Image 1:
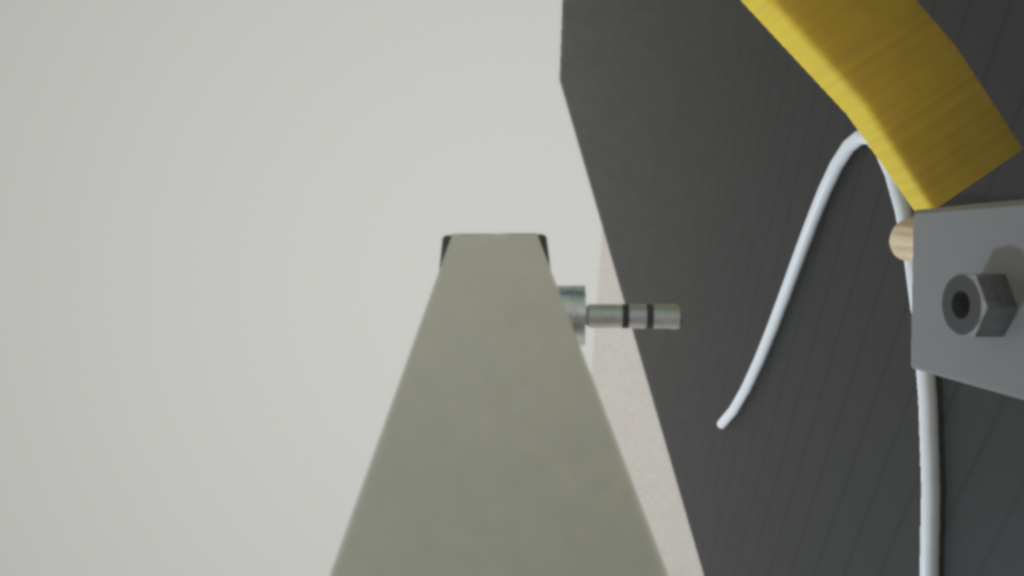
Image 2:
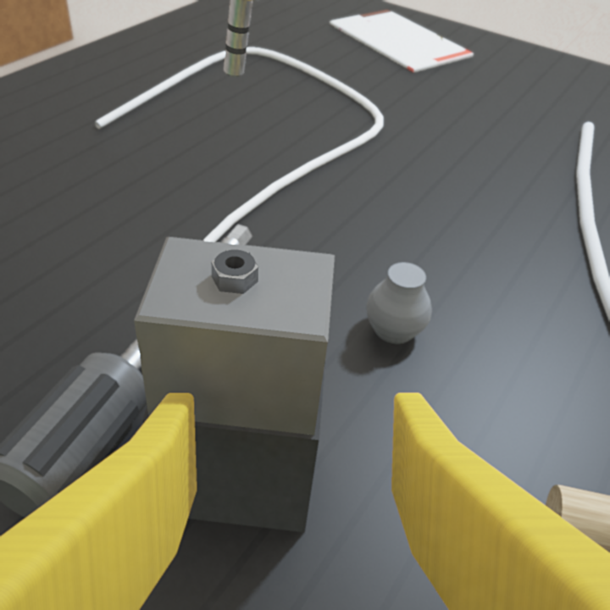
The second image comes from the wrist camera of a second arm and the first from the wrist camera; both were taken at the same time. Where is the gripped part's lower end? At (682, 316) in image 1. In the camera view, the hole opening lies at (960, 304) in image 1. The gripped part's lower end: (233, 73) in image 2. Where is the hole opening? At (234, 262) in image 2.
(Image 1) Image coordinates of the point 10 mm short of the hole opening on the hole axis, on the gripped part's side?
(893, 305)
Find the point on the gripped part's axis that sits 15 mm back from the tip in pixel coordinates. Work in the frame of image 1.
(578, 315)
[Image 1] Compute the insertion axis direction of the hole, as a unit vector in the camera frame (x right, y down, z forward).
[1.00, -0.01, 0.02]
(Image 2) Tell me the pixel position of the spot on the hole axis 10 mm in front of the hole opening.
(234, 225)
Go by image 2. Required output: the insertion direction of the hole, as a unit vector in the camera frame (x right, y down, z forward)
[-0.06, 0.72, 0.69]
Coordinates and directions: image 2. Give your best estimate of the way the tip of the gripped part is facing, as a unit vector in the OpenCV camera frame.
[-0.17, 0.70, 0.70]
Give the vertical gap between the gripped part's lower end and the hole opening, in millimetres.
41.3 mm
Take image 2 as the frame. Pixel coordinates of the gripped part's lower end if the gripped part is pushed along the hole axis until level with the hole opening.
(233, 258)
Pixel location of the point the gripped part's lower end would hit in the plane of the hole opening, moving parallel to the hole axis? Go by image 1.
(962, 313)
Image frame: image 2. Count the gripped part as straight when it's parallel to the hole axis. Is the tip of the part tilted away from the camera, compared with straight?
Yes
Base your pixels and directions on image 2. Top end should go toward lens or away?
away
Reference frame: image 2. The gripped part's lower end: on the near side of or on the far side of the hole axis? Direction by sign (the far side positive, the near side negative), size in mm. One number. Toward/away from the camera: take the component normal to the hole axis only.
1.3
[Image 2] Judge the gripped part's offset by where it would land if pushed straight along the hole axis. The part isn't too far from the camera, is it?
Yes, it is.
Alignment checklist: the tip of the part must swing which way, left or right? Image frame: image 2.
right
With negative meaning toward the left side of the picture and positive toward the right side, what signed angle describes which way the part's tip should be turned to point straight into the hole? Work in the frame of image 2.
+6°
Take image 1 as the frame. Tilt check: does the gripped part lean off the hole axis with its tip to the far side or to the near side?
near side
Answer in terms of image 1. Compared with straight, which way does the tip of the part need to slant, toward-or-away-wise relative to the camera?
Away from the camera
